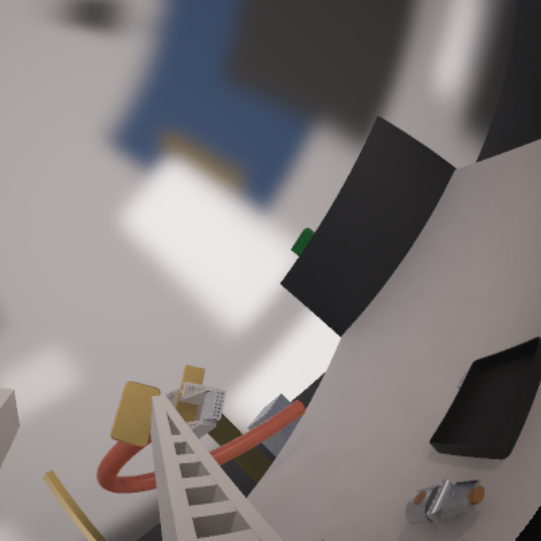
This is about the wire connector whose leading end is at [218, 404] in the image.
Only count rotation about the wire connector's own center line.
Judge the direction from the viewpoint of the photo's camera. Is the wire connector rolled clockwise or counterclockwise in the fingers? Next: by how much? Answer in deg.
0.9° clockwise
